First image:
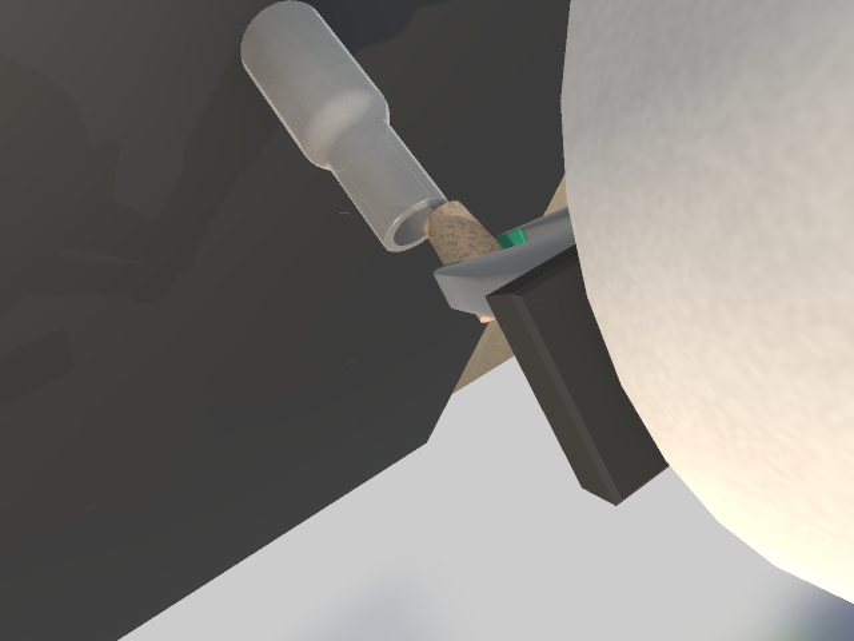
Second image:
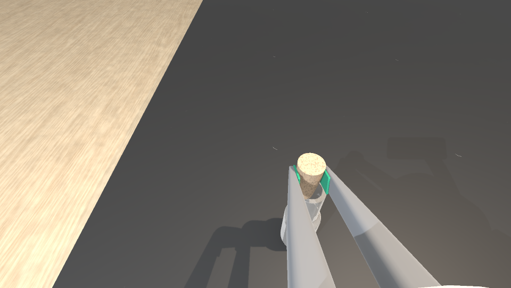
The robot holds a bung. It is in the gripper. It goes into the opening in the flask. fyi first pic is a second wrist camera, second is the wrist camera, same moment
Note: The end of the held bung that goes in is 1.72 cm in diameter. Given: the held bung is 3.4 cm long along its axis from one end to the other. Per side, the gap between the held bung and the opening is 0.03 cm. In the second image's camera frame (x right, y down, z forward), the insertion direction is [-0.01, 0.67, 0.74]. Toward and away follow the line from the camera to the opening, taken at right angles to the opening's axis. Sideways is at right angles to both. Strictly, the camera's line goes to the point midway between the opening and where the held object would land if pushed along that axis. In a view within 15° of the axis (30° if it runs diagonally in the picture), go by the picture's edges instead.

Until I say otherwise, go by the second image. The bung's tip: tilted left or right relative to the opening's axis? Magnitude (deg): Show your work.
Tip at [303, 191]
30 mm back along its center line: [310, 167]
If it were straight, that would be at [310, 167]
The difference has a component of 0.4 px right
At about 1.56 px/mm, that's 0.4 / 1.56 = 0.3 mm
Its tail end leans asin(0.3 / 30) = 1° that way, so its tip points left
=> left, 1°
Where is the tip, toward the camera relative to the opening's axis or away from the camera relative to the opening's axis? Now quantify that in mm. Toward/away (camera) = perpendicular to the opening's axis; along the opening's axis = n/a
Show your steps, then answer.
The second image: tip at [303, 191], opening at [310, 188]
The first image: tip at [442, 217], opening at [417, 226]
Let g be the gap along the axis, d the offset away from the second image's camera, and s the offset to the right in the second image
s ≈ -4.8 mm
In the second image it looks -3.4 mm out along the axis: 0.56 g + 0.83 d + 0.02 s = -3.4
In the first image it looks 2.3 mm out along the axis: 0.9 g + 0.31 d - 0.3 s = 2.3
Solving: g = 3.0 mm, d = -6.0 mm
=> toward, 6.0 mm
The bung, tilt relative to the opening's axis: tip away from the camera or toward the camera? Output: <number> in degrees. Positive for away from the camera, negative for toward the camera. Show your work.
If it were straight, the bung would be seen about 33° from end-on
It's seen about 33° from end-on
Its tail end leans 33 - 33 = 0°
=> 0
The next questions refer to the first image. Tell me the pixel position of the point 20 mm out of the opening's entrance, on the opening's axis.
[454, 275]
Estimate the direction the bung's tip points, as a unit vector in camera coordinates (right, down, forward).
[-0.54, -0.79, 0.30]
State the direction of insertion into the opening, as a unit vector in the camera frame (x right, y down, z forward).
[-0.55, -0.78, 0.29]
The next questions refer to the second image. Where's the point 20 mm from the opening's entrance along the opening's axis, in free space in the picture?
[315, 173]
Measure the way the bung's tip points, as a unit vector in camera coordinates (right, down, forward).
[-0.01, 0.67, 0.74]
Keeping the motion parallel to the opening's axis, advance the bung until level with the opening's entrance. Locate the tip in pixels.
[302, 193]
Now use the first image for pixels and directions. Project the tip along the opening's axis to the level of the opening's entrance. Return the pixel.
[436, 209]
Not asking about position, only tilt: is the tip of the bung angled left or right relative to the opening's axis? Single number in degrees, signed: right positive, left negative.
0
